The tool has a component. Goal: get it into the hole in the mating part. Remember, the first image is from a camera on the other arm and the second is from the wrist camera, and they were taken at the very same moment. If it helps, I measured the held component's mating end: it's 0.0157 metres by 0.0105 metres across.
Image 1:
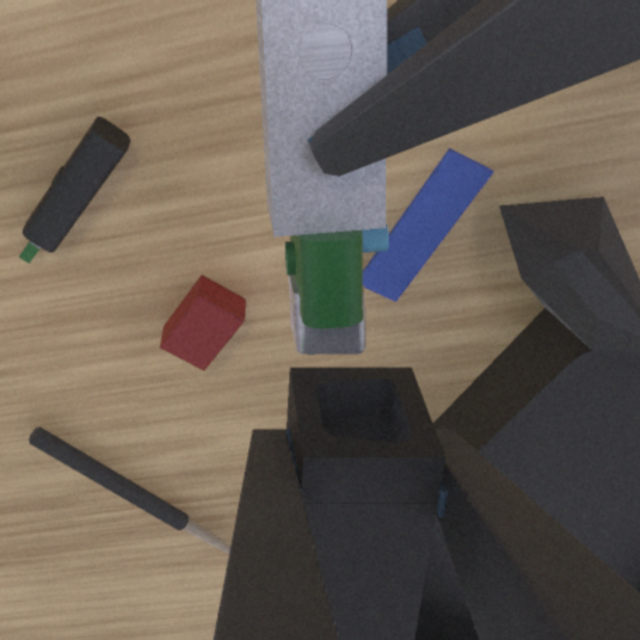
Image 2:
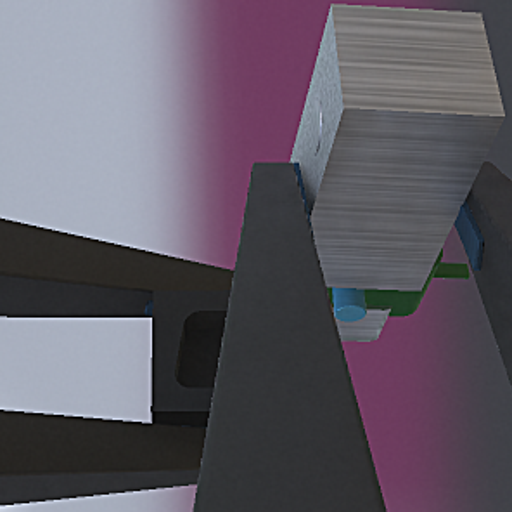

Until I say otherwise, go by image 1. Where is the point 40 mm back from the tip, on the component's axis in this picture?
(318, 72)
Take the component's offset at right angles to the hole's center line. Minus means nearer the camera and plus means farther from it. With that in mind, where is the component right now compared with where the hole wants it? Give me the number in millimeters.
+13 mm
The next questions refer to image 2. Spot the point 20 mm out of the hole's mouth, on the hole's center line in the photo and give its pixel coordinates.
(236, 291)
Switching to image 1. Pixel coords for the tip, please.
(326, 336)
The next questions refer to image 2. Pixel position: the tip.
(324, 310)
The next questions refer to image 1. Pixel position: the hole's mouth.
(361, 408)
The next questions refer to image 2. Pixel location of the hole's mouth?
(232, 348)
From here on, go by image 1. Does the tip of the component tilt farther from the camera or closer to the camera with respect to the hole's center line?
Closer
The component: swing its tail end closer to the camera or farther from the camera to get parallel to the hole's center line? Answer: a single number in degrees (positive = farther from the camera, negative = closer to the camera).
-4
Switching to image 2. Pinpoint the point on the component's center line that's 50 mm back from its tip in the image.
(401, 97)
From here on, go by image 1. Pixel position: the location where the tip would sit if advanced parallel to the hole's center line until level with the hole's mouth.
(324, 362)
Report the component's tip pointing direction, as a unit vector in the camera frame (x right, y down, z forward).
[0.08, 0.89, 0.45]
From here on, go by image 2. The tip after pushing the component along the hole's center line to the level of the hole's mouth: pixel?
(321, 323)
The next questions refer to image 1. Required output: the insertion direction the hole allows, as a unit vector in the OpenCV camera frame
[0.00, 0.85, 0.53]
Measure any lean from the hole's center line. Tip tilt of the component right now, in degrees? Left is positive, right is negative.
-6°
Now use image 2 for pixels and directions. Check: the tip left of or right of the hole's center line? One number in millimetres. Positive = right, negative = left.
13
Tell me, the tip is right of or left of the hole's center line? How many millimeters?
Right, 13 mm
